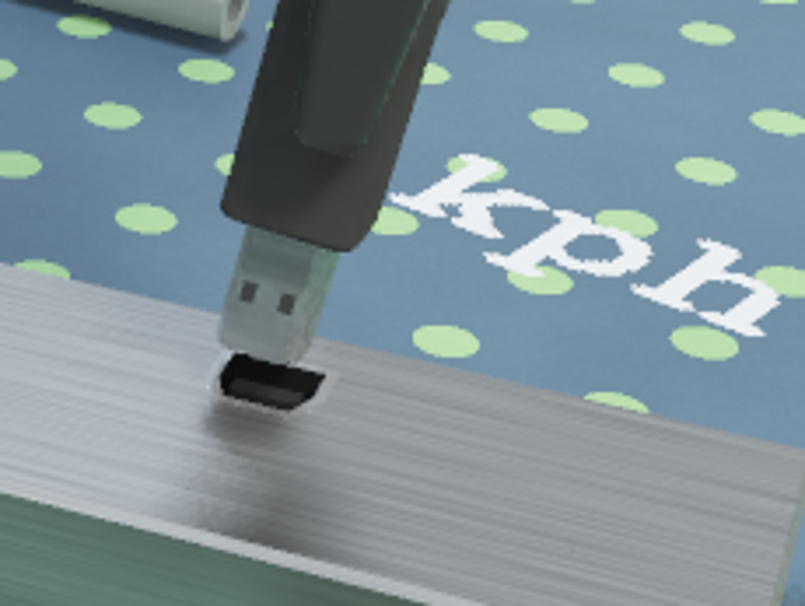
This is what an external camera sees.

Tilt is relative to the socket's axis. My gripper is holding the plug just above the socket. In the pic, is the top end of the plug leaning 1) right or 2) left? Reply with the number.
1
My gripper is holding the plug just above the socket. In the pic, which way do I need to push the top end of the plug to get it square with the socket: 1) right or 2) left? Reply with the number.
2
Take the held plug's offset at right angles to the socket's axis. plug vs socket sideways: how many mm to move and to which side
1.3 mm, right
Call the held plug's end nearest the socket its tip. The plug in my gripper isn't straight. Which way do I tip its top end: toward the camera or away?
Toward the camera.
